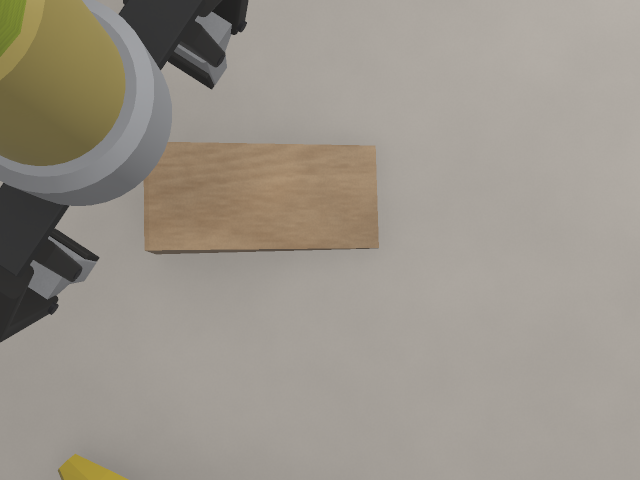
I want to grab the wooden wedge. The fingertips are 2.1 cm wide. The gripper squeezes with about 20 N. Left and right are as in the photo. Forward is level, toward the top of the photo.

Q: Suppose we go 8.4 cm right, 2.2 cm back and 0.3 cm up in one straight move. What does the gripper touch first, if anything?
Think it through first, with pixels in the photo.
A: Path of the gripper's tip: (134, 158) to (345, 212)
Height above the table: 3.4 cm to 3.7 cm
Nothing is in the way.
Answer: Nothing
